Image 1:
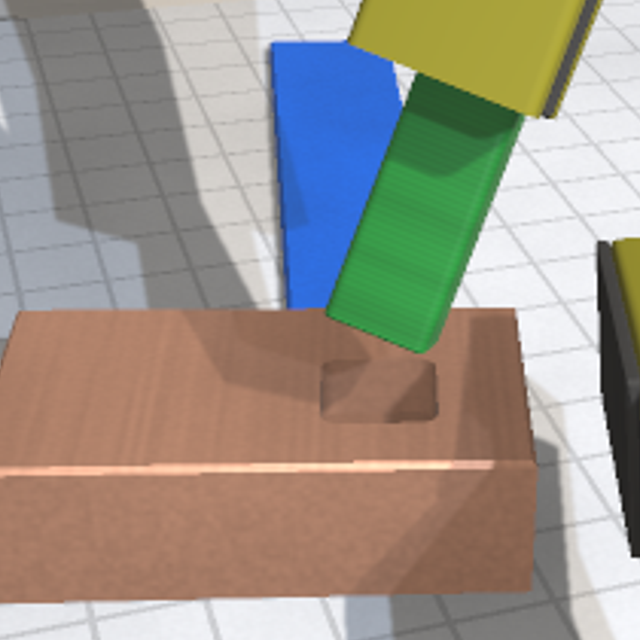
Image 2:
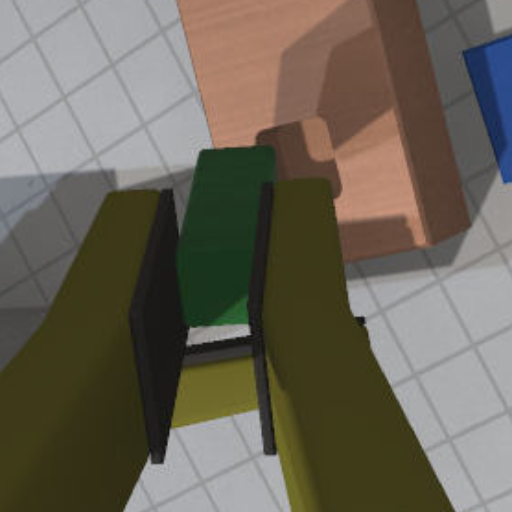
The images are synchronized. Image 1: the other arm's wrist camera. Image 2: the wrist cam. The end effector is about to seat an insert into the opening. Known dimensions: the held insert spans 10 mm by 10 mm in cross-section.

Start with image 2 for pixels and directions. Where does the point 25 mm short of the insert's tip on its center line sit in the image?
(226, 269)
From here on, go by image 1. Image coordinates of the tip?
(381, 329)
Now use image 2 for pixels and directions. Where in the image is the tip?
(240, 181)
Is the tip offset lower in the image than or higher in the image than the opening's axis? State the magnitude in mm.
0 mm
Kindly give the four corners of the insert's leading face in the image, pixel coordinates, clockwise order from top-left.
(197, 148), (274, 143), (282, 213), (206, 218)
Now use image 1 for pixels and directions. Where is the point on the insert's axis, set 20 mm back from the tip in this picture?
(458, 130)
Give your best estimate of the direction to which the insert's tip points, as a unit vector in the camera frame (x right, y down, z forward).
[-0.37, 0.92, 0.10]
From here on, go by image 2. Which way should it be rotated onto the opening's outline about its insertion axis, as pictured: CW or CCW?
CCW
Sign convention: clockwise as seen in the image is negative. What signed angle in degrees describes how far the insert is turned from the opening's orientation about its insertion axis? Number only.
-15
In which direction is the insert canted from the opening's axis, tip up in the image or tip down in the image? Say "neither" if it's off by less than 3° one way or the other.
up
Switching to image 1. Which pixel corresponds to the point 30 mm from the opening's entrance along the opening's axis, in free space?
(377, 110)
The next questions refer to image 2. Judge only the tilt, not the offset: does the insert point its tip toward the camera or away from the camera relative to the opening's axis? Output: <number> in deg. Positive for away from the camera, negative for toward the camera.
20
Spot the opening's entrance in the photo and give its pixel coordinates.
(298, 164)
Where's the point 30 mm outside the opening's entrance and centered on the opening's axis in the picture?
(180, 197)
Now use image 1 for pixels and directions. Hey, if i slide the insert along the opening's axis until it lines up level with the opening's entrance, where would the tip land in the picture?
(381, 412)
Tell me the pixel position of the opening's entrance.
(379, 390)
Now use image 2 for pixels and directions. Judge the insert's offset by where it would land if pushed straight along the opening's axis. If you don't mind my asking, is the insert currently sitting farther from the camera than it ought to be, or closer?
farther
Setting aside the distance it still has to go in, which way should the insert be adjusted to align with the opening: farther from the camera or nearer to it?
Nearer
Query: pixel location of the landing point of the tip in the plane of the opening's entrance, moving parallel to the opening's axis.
(274, 171)
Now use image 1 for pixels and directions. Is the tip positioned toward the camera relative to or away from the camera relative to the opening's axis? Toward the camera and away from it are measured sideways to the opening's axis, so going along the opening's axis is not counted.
toward
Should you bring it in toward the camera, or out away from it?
Out away from it
